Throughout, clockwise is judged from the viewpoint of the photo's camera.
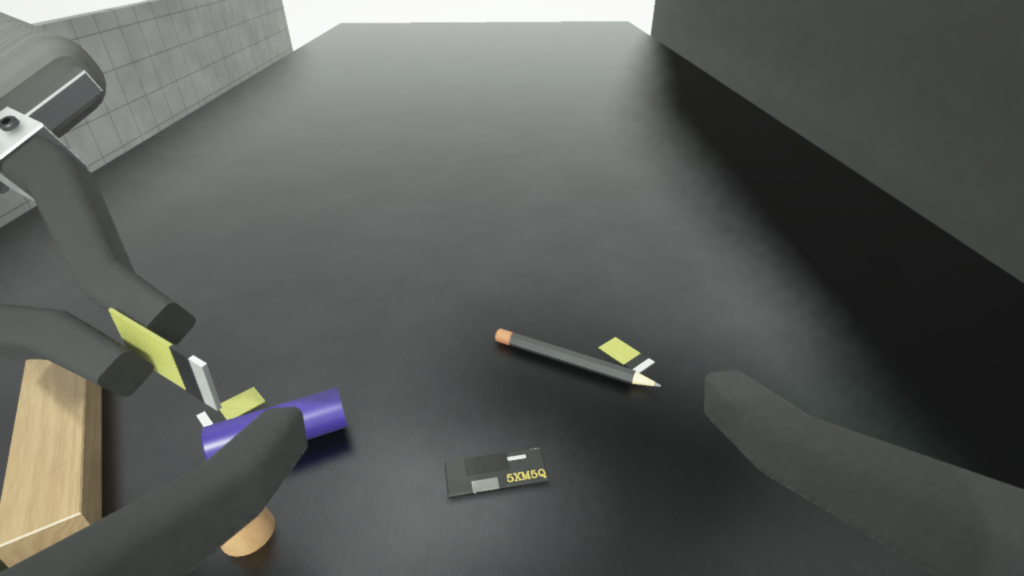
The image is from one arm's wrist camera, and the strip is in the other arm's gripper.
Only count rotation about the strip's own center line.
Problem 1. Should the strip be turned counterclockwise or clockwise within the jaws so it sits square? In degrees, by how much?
counterclockwise, 23°
